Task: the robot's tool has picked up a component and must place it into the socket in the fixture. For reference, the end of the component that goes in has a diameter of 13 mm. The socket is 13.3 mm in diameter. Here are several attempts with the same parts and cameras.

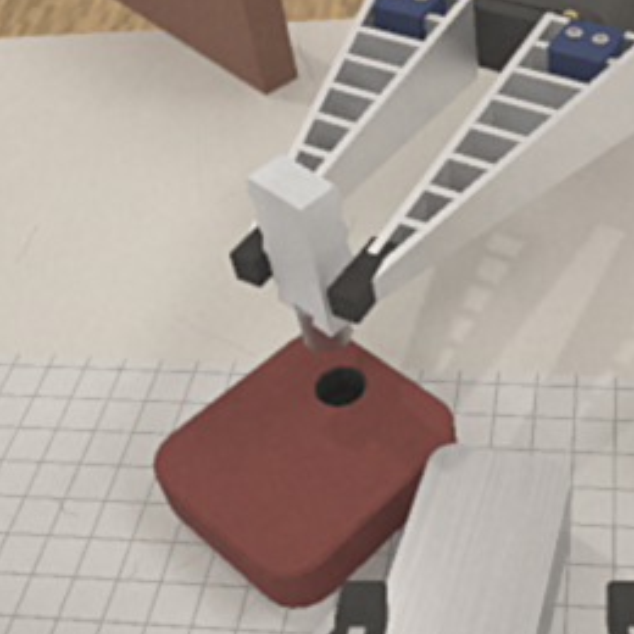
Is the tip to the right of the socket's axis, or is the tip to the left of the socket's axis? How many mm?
0.0 mm
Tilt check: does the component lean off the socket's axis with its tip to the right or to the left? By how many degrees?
0 deg
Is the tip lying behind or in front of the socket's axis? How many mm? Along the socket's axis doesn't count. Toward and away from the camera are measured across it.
0.0 mm
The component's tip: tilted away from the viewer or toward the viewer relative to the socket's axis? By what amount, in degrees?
0 deg
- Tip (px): (328, 334)
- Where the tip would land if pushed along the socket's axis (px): (340, 386)
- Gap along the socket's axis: 21.0 mm

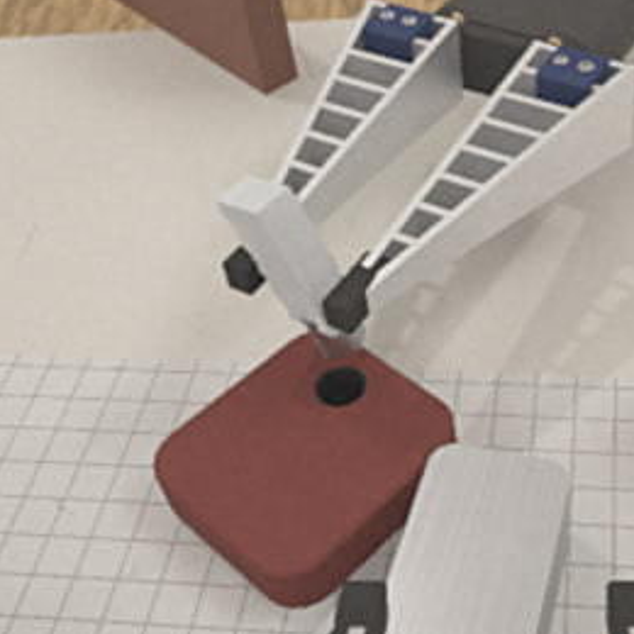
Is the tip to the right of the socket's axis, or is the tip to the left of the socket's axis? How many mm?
Right, 3.8 mm
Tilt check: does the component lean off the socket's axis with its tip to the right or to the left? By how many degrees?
Right, 15 deg
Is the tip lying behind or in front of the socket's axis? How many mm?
Behind, 3.8 mm
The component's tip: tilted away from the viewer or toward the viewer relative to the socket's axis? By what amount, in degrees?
Toward, 11 deg
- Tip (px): (345, 342)
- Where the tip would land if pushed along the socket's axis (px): (352, 372)
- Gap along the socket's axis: 12.3 mm
